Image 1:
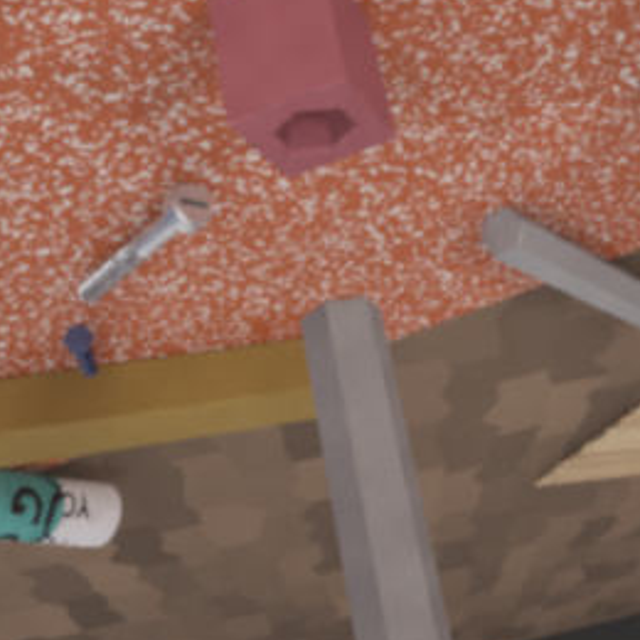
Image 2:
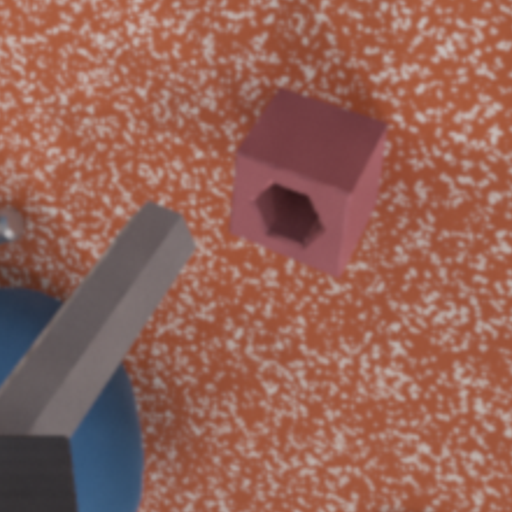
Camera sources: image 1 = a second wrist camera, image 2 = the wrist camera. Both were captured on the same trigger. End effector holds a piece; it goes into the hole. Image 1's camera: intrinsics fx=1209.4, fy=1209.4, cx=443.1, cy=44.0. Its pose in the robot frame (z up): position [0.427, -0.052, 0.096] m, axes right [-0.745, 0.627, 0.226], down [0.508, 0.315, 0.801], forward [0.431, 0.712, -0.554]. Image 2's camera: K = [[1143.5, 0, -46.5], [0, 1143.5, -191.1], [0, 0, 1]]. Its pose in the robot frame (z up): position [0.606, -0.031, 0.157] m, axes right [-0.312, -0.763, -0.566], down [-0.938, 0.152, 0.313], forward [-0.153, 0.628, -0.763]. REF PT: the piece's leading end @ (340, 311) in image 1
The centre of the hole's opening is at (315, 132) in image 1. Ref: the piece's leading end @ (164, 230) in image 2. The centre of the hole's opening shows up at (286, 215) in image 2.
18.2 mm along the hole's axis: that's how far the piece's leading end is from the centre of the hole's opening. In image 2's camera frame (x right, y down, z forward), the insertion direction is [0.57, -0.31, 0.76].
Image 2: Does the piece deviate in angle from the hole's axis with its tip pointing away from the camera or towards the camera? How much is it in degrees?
0.0°
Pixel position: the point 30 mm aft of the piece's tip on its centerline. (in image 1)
(389, 566)
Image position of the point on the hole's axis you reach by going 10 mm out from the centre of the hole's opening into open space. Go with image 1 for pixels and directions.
(330, 204)
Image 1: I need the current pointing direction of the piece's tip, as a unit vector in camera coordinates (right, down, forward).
[-0.23, -0.80, 0.55]
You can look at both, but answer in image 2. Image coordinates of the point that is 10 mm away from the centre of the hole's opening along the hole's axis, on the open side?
(262, 256)
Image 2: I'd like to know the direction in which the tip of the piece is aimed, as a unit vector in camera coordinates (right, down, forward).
[0.57, -0.31, 0.76]
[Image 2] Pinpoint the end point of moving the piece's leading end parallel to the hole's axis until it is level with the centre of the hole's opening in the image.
(215, 159)
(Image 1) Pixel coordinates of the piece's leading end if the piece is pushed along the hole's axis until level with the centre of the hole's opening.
(315, 183)
